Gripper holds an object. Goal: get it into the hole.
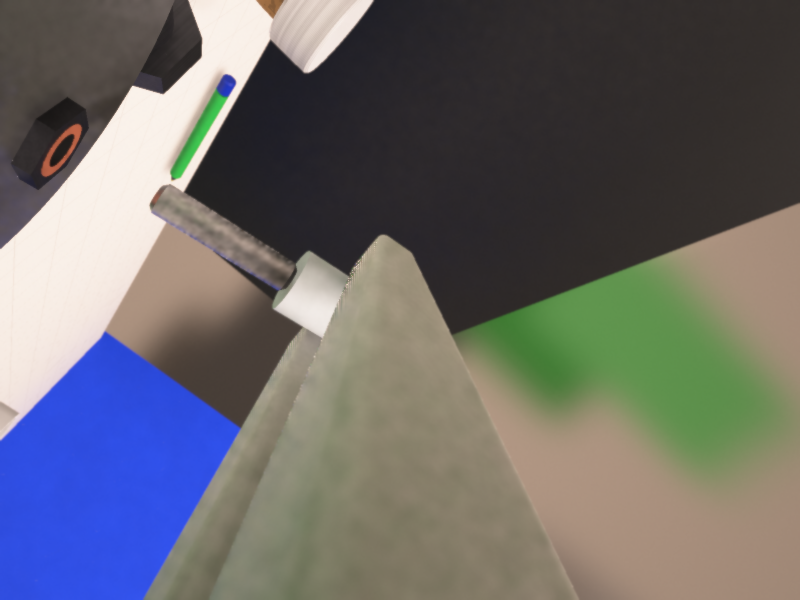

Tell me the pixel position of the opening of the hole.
(61, 150)

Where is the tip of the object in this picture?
(156, 195)

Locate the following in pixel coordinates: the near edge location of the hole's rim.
(56, 147)

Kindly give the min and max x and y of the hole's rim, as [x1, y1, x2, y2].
[48, 133, 74, 166]

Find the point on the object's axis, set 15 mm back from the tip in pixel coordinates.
(270, 266)

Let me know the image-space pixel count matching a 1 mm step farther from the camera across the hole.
2.9

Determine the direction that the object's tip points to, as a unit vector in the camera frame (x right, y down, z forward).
[-0.79, -0.52, -0.33]

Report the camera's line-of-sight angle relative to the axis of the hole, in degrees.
75

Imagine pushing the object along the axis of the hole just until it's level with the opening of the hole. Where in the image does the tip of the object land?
(70, 142)
